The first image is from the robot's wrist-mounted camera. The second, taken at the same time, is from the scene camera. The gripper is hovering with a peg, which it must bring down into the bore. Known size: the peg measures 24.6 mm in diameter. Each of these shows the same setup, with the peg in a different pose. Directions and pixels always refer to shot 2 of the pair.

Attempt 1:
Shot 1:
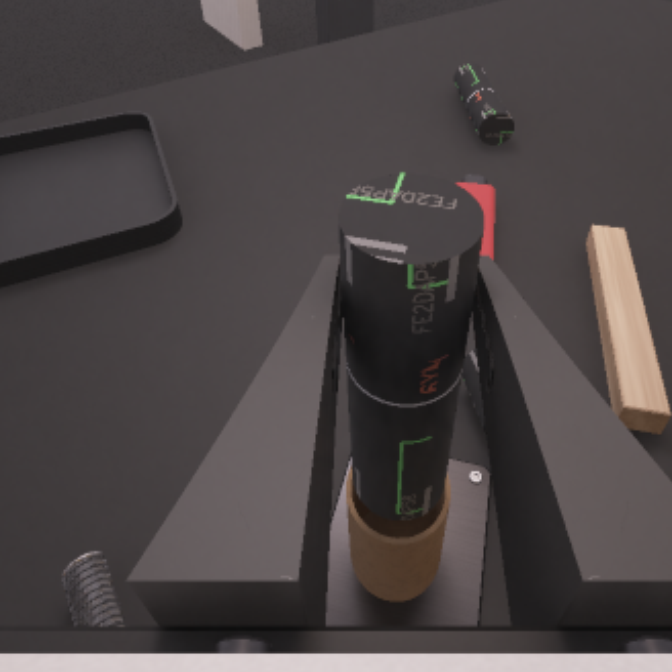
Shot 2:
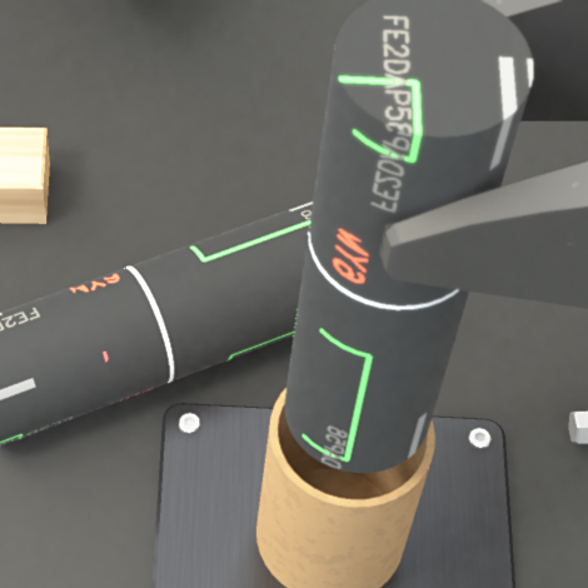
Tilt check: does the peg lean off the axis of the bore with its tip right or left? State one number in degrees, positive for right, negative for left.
0
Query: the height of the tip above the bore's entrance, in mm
8.4 mm

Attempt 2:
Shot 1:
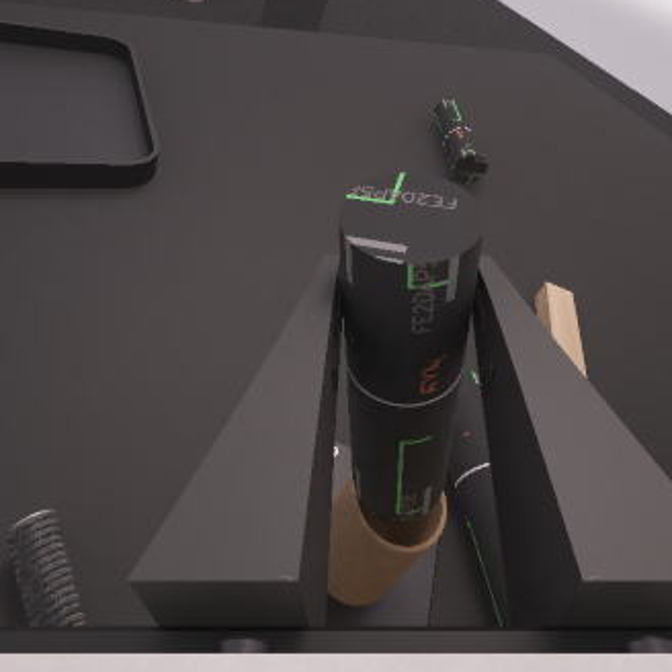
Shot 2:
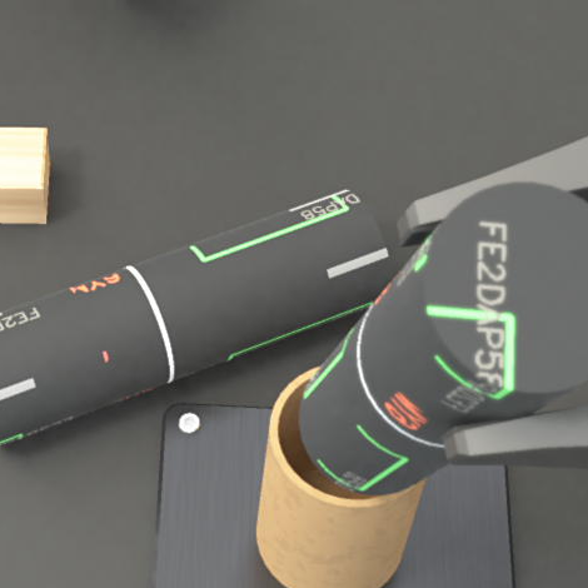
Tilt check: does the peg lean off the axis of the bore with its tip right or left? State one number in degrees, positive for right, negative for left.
-9
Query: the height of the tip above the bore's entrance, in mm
13.5 mm

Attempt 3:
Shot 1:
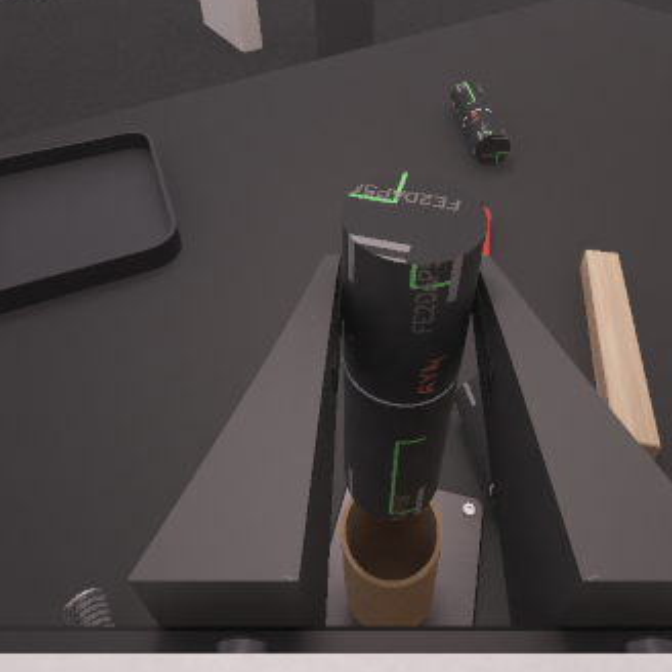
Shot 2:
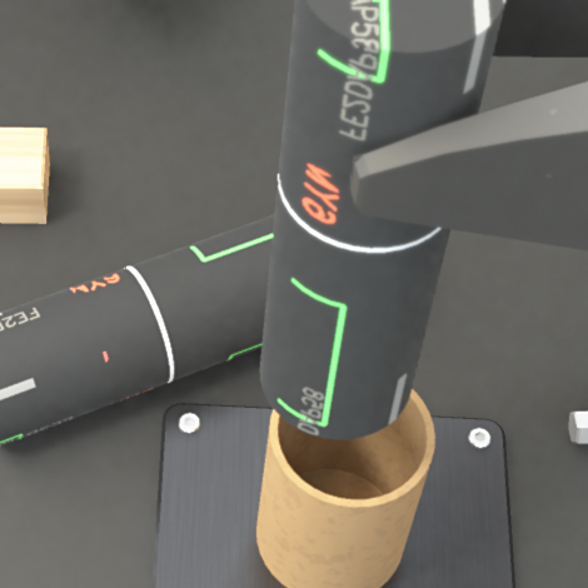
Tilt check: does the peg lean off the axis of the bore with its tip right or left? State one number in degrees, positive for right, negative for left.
1
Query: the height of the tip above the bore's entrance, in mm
21.3 mm

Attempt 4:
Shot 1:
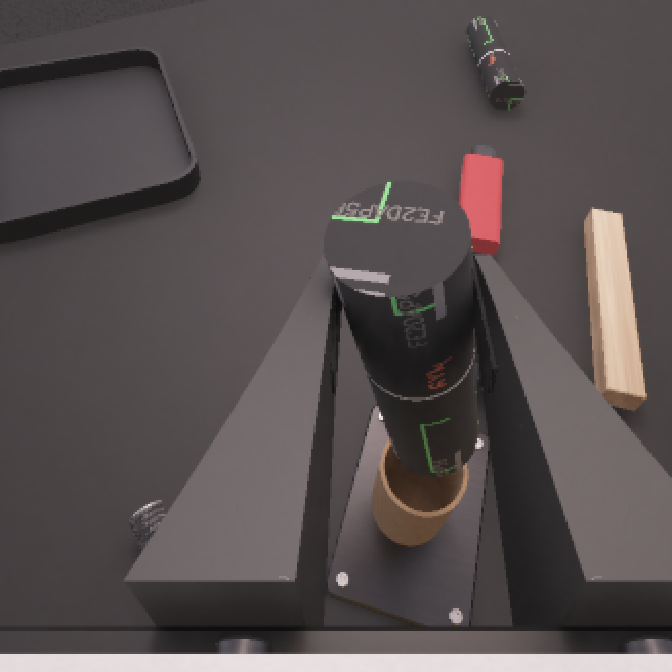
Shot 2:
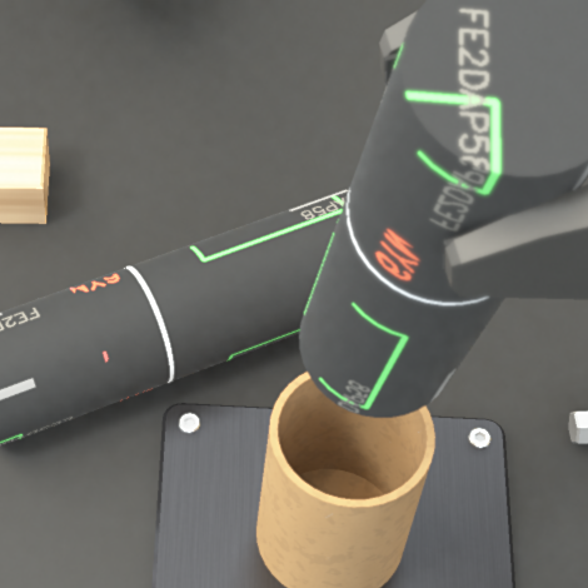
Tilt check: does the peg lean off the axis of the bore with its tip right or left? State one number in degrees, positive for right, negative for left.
-5
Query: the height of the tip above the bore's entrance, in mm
32.4 mm

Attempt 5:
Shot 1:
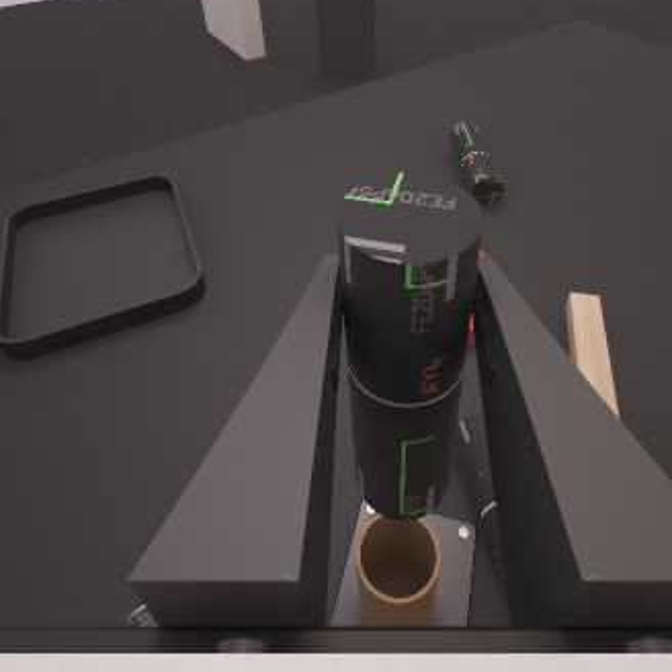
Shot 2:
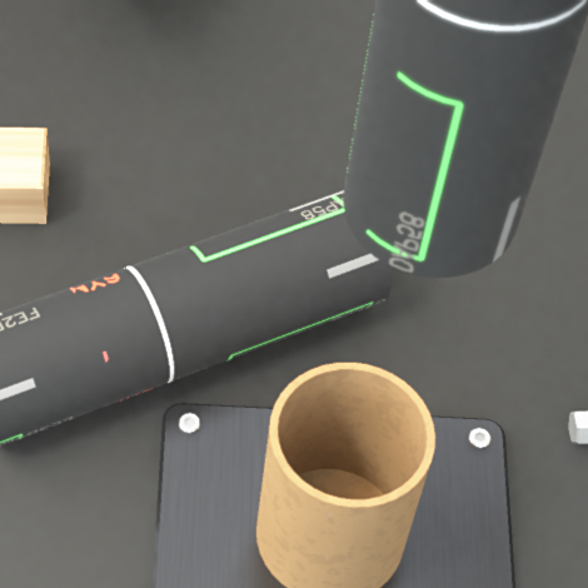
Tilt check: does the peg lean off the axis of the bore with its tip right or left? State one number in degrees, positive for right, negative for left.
0
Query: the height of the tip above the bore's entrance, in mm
63.6 mm

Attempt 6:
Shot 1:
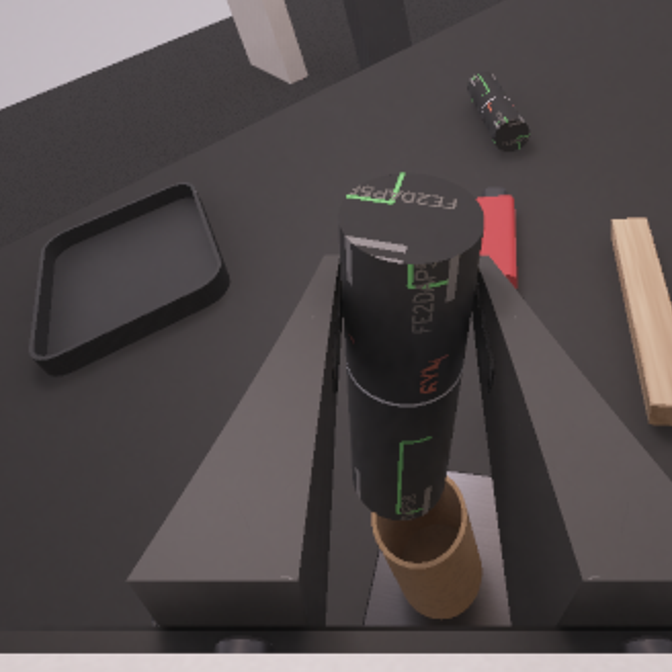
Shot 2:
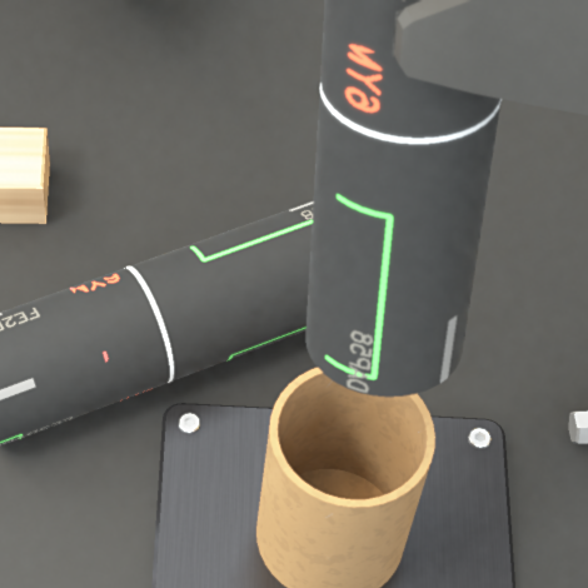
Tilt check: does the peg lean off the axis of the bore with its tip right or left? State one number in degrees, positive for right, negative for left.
5
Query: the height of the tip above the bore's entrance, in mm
29.2 mm
